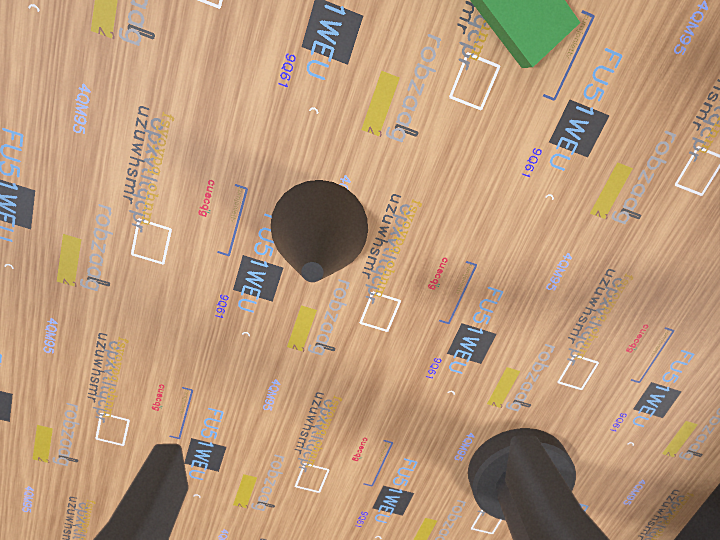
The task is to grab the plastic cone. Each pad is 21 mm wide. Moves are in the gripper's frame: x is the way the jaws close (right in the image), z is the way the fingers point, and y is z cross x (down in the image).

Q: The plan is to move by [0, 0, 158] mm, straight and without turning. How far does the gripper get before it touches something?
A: All the way
